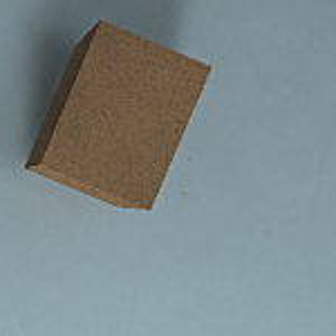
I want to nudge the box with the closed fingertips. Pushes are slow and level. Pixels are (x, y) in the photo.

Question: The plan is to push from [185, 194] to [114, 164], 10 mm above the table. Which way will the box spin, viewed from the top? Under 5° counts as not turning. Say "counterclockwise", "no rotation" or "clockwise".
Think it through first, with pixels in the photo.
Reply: In the photo, it goes mostly left.
The center of mass is at [110, 122]. Projected to the push's height, it's at [102, 125].
The push's line passes below the center of mass.
Pushing left, below the center of mass, turns it clockwise.
Answer: clockwise
